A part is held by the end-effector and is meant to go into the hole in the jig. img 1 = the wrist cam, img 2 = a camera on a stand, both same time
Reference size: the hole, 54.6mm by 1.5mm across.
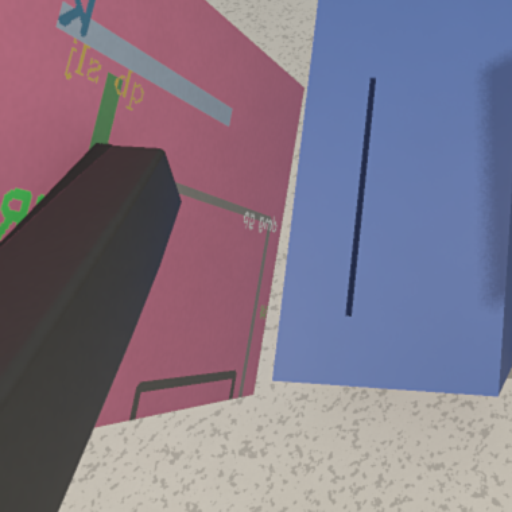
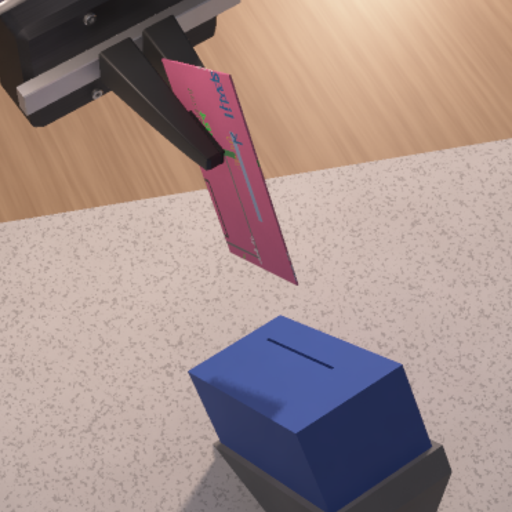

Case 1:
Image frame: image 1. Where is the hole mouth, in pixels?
(361, 193)
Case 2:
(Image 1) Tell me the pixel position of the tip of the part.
(278, 231)
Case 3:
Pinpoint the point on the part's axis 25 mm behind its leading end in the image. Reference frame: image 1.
(210, 209)
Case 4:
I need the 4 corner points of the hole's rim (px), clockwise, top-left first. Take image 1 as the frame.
(369, 81), (375, 81), (352, 312), (345, 311)
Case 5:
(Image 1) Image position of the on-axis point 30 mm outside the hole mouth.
(316, 182)
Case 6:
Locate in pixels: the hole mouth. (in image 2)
(298, 353)
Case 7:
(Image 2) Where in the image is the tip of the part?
(263, 268)
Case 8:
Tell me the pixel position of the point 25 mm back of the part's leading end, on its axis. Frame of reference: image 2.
(244, 213)
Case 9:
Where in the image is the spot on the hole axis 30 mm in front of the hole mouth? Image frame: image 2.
(273, 290)
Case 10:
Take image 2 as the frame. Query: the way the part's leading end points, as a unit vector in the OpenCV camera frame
[0.30, 0.79, 0.53]
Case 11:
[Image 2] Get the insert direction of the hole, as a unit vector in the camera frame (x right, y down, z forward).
[0.37, 0.82, 0.45]
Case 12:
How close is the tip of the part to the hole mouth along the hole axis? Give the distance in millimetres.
36.4 mm
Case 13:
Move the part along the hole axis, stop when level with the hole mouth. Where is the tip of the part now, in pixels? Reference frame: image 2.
(294, 343)
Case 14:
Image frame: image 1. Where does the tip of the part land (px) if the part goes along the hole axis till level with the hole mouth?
(342, 234)
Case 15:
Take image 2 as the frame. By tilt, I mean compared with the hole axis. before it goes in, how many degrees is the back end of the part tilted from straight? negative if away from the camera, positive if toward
+5°
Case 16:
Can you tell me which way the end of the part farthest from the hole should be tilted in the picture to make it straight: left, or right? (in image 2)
Left
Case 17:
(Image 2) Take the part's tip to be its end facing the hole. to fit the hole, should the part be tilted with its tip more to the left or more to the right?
right
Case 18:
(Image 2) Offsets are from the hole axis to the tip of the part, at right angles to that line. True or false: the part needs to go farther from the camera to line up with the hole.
False
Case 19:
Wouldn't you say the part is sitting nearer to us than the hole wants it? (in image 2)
No
